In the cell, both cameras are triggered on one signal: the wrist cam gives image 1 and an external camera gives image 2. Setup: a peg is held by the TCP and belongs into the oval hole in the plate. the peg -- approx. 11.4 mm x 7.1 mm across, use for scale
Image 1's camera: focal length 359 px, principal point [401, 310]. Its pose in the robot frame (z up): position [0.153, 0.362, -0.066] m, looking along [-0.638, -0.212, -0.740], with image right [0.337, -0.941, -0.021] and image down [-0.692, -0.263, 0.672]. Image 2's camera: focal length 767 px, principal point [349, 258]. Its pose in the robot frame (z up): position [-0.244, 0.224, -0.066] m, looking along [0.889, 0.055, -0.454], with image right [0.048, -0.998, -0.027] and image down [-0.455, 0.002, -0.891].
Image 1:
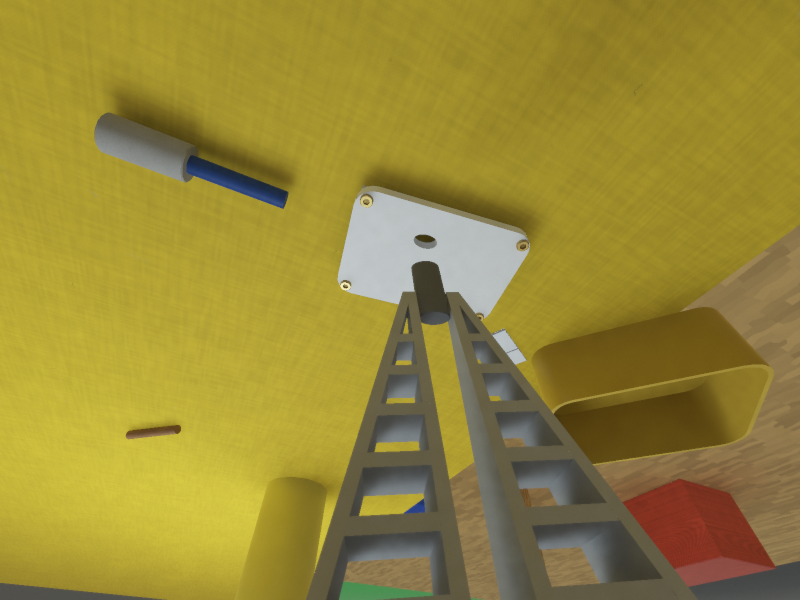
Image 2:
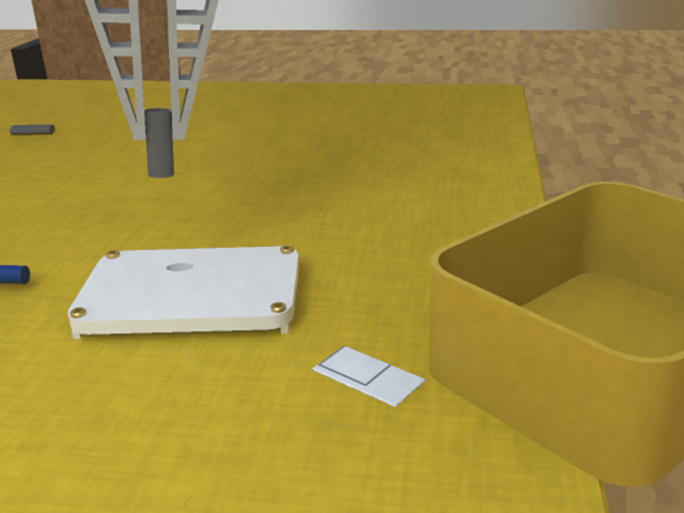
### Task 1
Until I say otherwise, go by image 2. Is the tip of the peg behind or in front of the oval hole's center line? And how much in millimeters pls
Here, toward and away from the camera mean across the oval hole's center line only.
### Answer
12.5 mm behind
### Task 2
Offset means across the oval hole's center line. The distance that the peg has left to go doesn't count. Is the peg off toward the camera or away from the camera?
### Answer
away from the camera
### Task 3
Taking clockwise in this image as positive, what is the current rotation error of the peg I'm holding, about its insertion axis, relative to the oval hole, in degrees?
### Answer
-13.0°
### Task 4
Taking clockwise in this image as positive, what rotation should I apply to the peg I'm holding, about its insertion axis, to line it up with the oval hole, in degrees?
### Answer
+13.0°
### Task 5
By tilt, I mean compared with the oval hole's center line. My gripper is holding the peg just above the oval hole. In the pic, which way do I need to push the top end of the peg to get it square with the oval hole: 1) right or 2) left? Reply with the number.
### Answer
2
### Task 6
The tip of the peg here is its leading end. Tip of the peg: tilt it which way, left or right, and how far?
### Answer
5.1° to the right
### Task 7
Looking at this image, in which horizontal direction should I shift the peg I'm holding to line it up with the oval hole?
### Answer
To the right.
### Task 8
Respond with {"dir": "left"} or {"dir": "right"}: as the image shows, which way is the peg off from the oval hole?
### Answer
{"dir": "left"}
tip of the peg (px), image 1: [424, 267]
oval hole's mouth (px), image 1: [425, 241]
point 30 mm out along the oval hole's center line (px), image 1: [427, 276]
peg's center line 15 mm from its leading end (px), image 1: [429, 291]
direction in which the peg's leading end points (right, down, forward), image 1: [-0.07, -0.68, 0.73]
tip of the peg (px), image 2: [161, 175]
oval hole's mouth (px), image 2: [179, 267]
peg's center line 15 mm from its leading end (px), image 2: [159, 143]
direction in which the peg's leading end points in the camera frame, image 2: [-0.06, 0.89, 0.45]
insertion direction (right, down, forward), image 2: [0.03, 0.89, 0.45]
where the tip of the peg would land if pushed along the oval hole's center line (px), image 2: [173, 256]
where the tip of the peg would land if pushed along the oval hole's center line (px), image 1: [422, 219]
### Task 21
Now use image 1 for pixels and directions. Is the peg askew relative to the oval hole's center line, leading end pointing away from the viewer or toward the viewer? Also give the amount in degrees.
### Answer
1.5° toward
